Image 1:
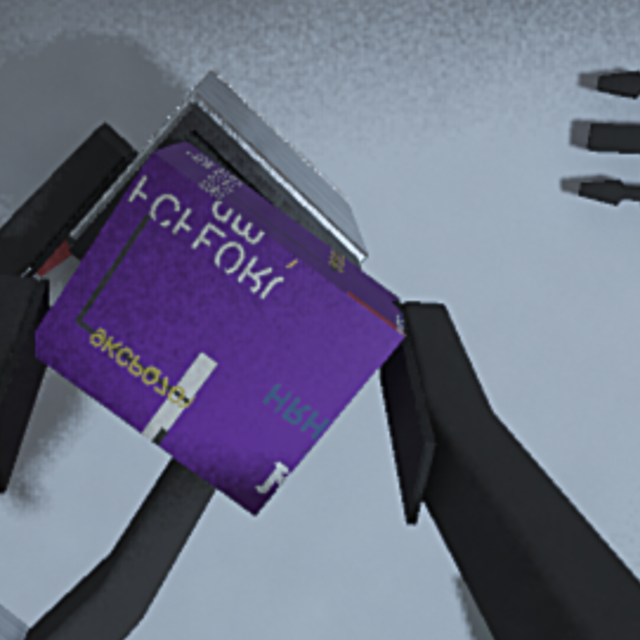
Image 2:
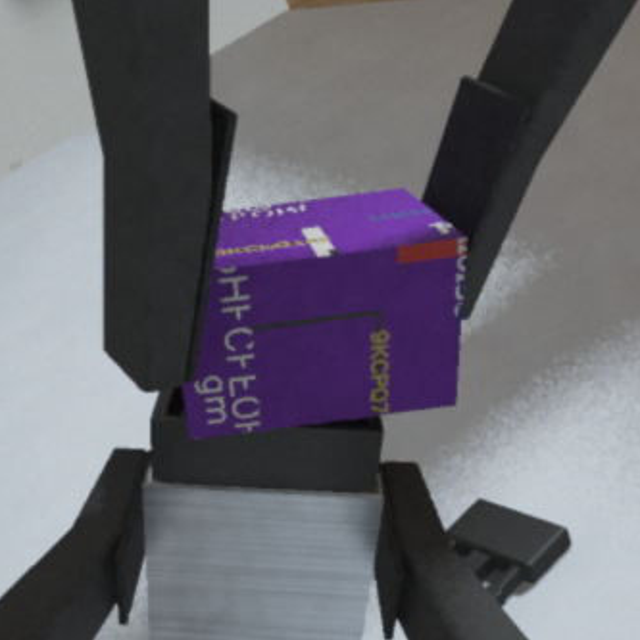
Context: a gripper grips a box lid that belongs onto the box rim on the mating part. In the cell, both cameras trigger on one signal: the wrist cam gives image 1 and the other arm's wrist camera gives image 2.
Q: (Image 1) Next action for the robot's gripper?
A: Swing the box lid's back end 6.3 deg right and 3.5 deg away from the camera, pivoting on its leading end. Twist it 8.1 deg clockwise, as seen from its back end. Move the box lid 4.1 mm left and 6.2 mm towards the camera. Then guide it straight on.

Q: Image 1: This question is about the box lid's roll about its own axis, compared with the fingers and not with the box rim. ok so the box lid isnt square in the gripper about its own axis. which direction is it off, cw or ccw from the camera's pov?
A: cw

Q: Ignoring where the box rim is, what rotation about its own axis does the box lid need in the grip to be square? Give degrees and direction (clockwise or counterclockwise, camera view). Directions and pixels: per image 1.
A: 31.5° counterclockwise
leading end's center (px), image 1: (230, 304)
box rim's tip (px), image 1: (213, 262)
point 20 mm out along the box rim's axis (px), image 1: (207, 293)
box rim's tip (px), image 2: (268, 387)
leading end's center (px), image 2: (306, 379)
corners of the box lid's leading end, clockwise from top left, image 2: (183, 358), (400, 330), (456, 406), (190, 440)
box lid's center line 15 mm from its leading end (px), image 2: (302, 299)
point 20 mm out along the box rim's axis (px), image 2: (273, 281)
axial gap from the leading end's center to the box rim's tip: 3.1 mm
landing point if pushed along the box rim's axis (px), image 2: (304, 395)
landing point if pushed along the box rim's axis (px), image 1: (231, 299)
